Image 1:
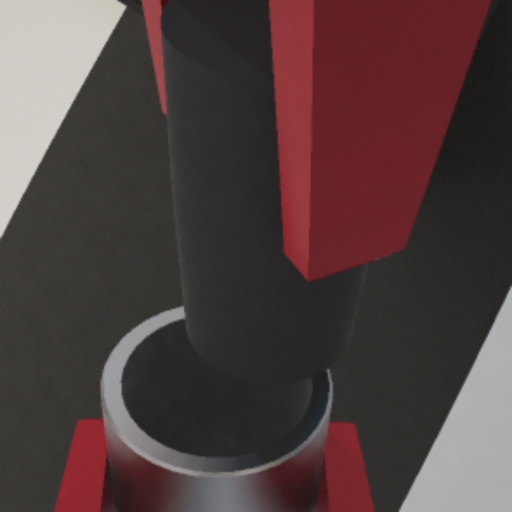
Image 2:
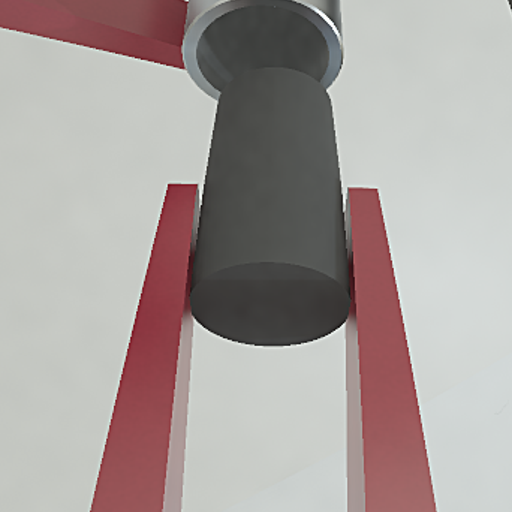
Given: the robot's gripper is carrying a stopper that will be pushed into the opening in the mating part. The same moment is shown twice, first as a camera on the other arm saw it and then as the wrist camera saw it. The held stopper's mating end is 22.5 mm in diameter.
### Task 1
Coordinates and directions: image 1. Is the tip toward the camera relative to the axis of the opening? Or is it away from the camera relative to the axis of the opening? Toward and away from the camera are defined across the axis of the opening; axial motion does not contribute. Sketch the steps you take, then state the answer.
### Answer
Image 1: tip at [269, 321], opening at [216, 381]
Image 2: tip at [274, 109], opening at [262, 57]
Let g be the gap along the axis, d the offset away from image 1's camera, and s the offset to the right in image 1
s ≈ 6.0 mm
In image 1 it looks 7.3 mm out along the axis: 0.66 g + 0.75 d - 0.03 s = 7.3
In image 2 it looks 2.5 mm across the axis (right is positive): 0.88 d - 0.47 s = 2.5
Solving: g = 4.5 mm, d = 6.0 mm
Answer: Away

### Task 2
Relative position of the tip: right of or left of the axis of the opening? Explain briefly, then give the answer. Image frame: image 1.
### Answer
Tip at [269, 321], opening at [216, 381]
Gap along the axis ≈ 4.5 mm
Pushed straight in, it lands at [267, 346]
Its miss has a component of 49.2 px right
Scale that way ≈ 8.21 px/mm
Offset = 49.2 / 8.21 = 6.0 mm
Answer: Right

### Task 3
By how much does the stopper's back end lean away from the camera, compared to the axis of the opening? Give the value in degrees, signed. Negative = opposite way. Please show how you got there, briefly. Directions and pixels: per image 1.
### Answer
Tip at [269, 321]
20 mm back along its center line: [277, 189]
If it were straight, that would be at [277, 189]
The difference has a component of 0.0 px away from the camera
At about 5.62 px/mm, that's 0.0 / 5.62 = 0.0 mm
Its back end leans asin(0.0 / 20) = 0° that way
Answer: 0

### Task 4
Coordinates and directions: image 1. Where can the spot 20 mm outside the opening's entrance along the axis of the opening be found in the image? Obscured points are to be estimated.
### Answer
[218, 255]

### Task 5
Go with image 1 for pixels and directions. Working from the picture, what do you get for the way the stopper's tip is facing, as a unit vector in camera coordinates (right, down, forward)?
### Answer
[0.00, 0.62, 0.78]

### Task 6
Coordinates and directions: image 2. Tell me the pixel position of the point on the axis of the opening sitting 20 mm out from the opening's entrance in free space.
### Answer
[259, 143]

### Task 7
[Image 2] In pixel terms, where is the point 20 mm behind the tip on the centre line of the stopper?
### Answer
[272, 198]

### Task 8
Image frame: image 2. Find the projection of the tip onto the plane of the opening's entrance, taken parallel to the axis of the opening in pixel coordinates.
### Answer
[275, 91]
